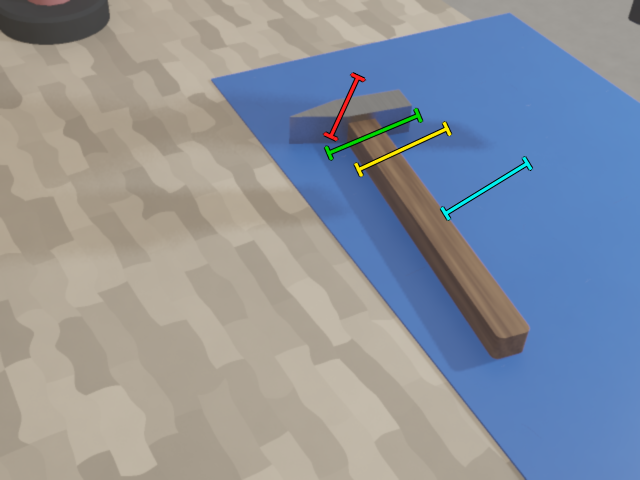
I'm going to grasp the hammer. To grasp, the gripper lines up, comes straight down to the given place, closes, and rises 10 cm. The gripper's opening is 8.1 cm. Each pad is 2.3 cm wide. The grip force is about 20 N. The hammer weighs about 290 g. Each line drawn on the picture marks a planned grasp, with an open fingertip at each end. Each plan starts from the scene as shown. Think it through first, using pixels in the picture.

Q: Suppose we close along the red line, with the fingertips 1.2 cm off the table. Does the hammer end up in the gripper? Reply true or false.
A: Open fingertips: (330, 136) and (357, 77)
Way in: clear.
The fingers overlap it by 1.0 cm from their tips.
Width at the pads: 2.8 cm
Once gripped, the pads press on it about 5° from head-on.
Weight: about 290 g
Center of mass: (367, 131), 2.1 cm horizontally from the middle of where it's gripped
The pads can hold that.
Answer: true

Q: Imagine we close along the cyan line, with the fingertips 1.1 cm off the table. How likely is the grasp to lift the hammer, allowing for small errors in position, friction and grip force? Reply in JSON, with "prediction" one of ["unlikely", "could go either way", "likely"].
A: Open fingertips: (445, 213) and (527, 163)
Way in: a finger hits the hammer at (432, 198).
Answer: {"prediction": "unlikely"}
